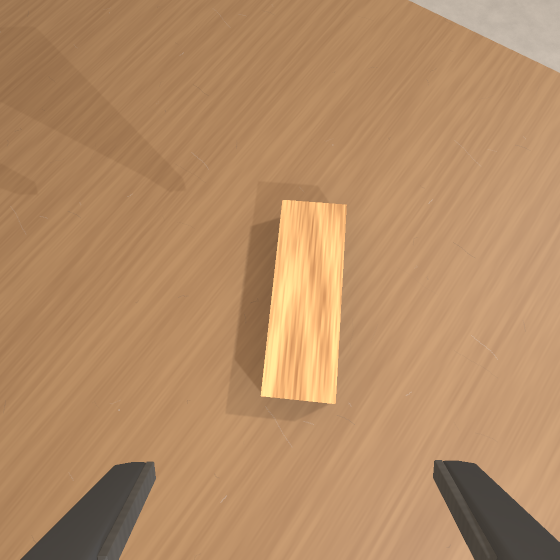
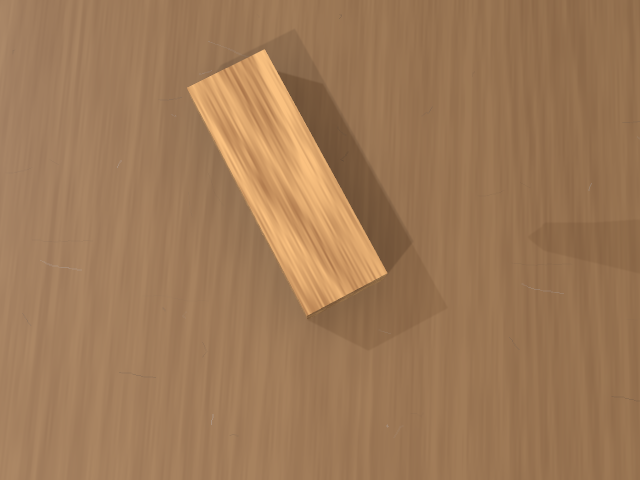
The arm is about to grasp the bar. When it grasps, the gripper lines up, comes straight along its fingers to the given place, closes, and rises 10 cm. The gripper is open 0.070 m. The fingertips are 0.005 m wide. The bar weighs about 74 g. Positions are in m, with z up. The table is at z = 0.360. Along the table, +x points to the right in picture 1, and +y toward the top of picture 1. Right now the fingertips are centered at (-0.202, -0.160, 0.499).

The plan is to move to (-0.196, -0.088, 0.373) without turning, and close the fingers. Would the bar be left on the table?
No
